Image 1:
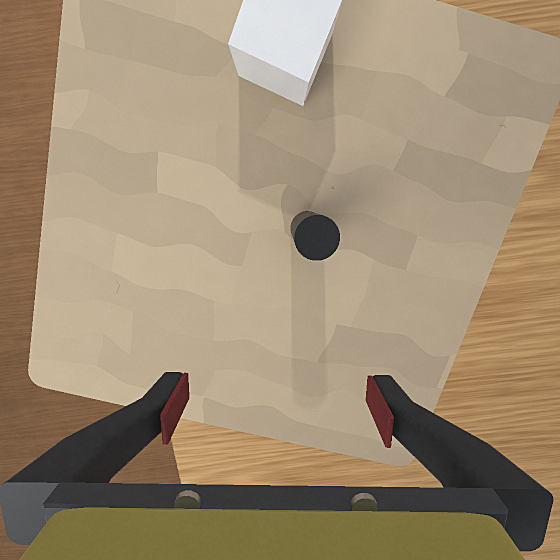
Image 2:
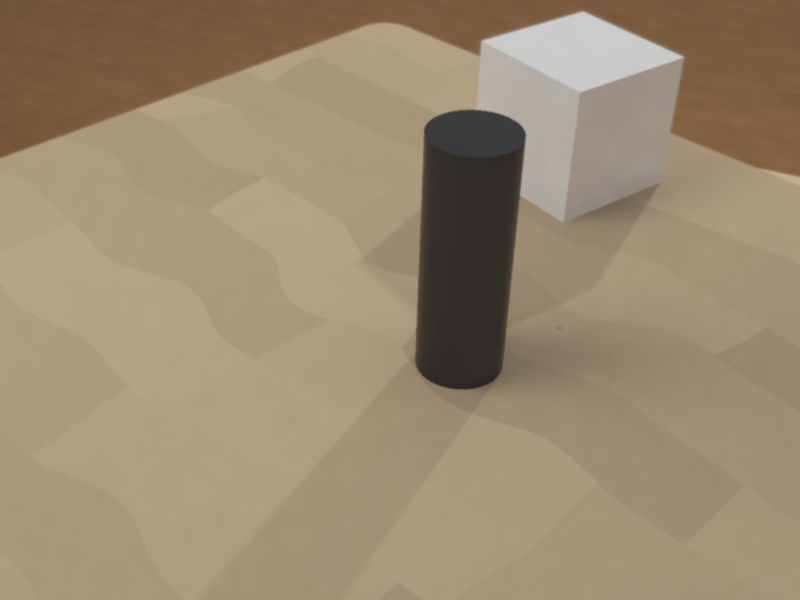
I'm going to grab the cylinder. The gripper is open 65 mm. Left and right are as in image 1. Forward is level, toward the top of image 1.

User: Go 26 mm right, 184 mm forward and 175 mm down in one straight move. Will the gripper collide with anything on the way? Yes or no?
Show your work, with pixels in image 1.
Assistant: Path of the gripper's tip: [277, 386] to [313, 39]
Height above the table: 202 mm to 27 mm
After 213 mm, a finger hits the plastic cube at [262, 59].
Answer: Yes
